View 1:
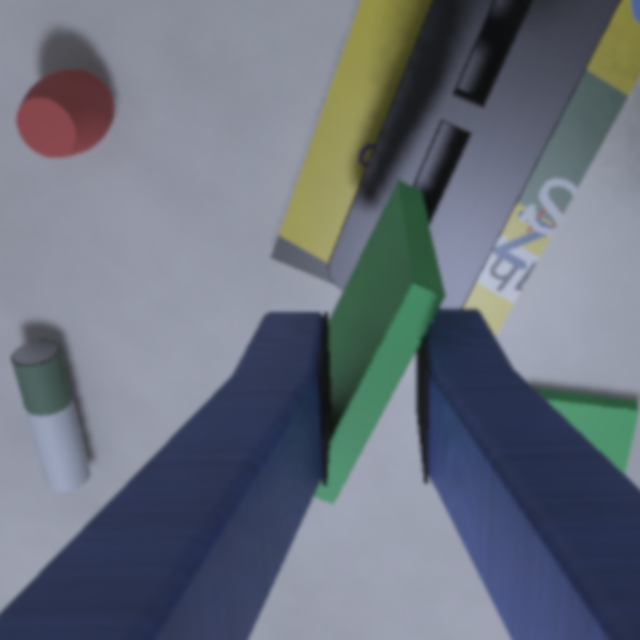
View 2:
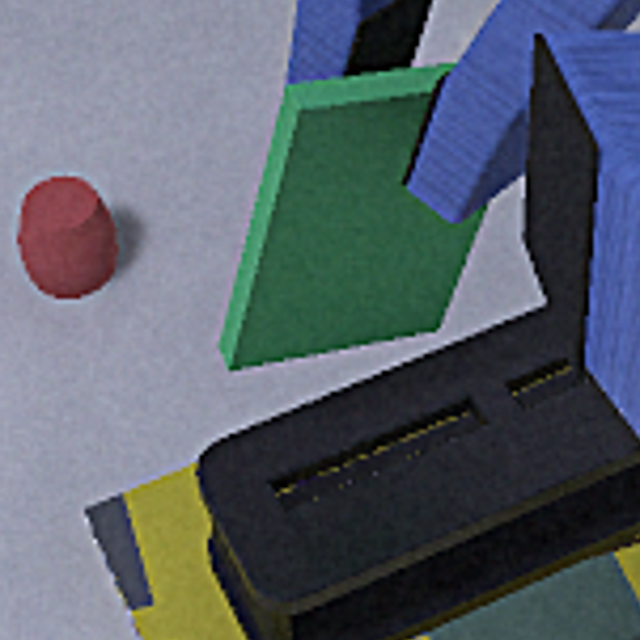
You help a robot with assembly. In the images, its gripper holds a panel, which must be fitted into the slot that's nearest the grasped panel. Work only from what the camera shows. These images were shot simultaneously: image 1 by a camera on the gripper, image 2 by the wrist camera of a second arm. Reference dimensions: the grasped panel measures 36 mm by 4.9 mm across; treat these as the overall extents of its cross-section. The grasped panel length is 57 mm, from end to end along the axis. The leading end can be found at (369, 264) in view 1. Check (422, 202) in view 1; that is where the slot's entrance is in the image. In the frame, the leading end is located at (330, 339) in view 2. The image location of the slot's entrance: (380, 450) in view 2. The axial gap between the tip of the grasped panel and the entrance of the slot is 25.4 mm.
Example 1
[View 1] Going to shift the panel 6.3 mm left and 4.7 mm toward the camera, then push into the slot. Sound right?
No. That move goes the wrong way. Tilt the panel's back end 7 deg left and 12 deg away from the camera, pivoting on its leading end. Twist it 4 deg counterclockwise, as seen from its back end. Shift the panel 6.3 mm right and 4.7 mm toward the camera. Then slide it straight in.
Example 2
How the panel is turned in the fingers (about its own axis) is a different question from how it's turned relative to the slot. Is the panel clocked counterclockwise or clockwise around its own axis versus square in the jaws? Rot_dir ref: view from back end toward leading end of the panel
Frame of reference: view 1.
clockwise
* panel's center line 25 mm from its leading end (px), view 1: (369, 311)
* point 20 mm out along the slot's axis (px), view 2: (377, 375)
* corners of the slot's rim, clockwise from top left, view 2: (270, 479), (470, 395), (488, 421), (286, 507)
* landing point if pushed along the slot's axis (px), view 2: (336, 435)
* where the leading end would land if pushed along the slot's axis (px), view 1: (389, 211)
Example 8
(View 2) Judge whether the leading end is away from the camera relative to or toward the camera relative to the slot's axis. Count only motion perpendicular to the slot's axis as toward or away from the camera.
away
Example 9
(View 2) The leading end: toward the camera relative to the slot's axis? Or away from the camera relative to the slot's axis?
away
